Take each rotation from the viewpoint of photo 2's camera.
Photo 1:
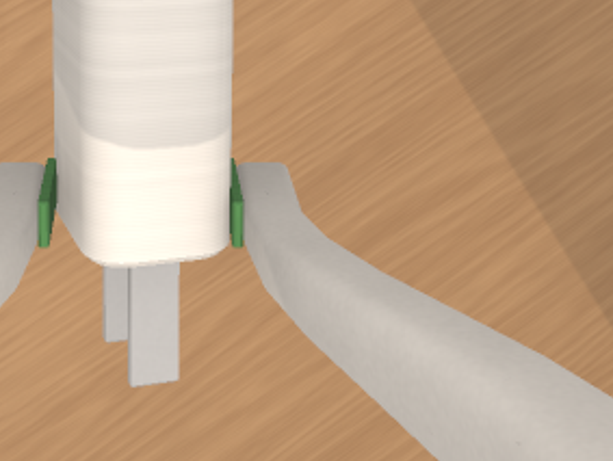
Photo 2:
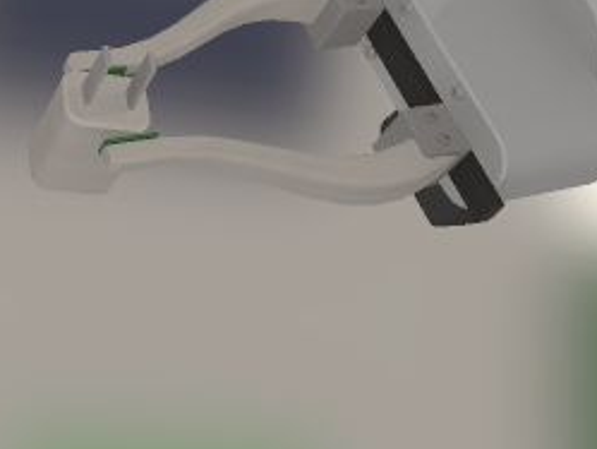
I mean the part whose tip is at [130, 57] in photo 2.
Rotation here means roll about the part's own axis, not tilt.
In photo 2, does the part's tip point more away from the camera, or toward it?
toward

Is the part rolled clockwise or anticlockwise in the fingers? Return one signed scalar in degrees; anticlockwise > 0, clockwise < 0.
-16
